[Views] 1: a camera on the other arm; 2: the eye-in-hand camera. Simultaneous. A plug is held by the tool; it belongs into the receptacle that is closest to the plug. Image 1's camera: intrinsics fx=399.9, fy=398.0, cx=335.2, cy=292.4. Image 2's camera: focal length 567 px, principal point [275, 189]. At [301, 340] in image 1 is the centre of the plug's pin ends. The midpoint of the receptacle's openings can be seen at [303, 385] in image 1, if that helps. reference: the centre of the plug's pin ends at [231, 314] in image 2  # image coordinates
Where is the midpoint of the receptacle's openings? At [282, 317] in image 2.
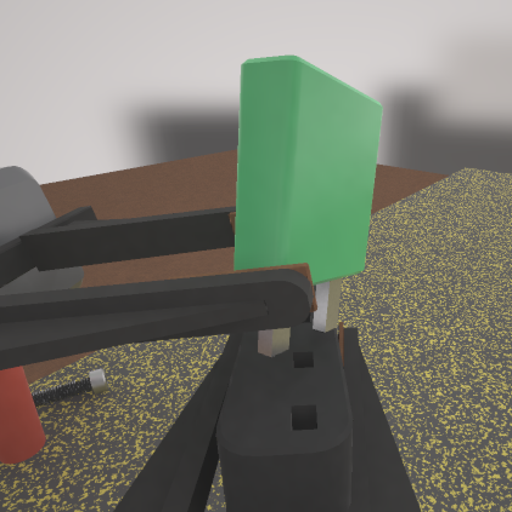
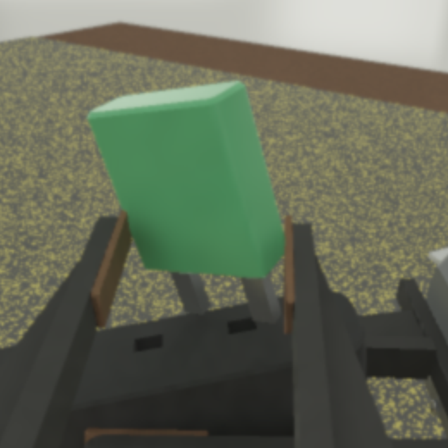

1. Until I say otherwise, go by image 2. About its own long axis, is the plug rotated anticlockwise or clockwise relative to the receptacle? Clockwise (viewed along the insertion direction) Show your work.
Across its tip, its midline runs from [189, 309] to [278, 320]
Matched to the receptacle, that would run from [179, 329] to [283, 299]
So it's rolled about 36° clockwise
Answer: Clockwise

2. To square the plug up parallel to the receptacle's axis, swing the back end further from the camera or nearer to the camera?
Nearer

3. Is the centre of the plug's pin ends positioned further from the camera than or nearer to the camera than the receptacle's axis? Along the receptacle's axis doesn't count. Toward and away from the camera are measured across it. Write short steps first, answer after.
Image 2: tip at [231, 314], receptacle at [282, 317]
Image 1: tip at [301, 340], receptacle at [303, 385]
Let g be the gap along the axis, d the offset away from image 2's camera, and s the offset to the right in image 2
s ≈ -13.1 mm
In image 2 it looks 2.4 mm out along the axis: 0.77 g + 0.64 d + 0.04 s = 2.4
In image 1 it looks -0.1 mm across the axis (right is positive): 1.0 d - 0.05 s = -0.1
Solving: g = 4.4 mm, d = -0.8 mm
Answer: Nearer

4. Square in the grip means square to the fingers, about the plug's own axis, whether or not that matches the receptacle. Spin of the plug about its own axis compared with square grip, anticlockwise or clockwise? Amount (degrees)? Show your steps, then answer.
Across its tip, its midline runs from [189, 309] to [278, 320]
Square in the fingers, that would run from [180, 325] to [284, 303]
So it's rolled about 28° clockwise
Answer: 28° clockwise

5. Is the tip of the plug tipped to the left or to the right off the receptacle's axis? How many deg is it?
7° right

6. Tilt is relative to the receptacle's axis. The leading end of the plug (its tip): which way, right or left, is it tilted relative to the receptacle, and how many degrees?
Right, 7°
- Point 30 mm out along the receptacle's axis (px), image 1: [299, 258]
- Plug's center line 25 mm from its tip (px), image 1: [309, 241]
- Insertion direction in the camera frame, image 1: [0.00, 0.93, 0.37]
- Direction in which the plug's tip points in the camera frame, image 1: [-0.10, 0.96, 0.25]
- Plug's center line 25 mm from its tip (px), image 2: [205, 231]
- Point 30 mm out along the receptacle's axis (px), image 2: [271, 221]
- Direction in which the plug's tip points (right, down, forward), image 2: [0.23, 0.90, 0.37]
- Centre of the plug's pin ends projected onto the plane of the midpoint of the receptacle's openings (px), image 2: [234, 327]
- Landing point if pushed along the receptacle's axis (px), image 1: [301, 355]

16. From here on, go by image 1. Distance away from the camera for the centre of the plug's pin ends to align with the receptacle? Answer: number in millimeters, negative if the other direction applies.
-13.1

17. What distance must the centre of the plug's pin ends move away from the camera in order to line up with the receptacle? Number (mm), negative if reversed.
-13.1
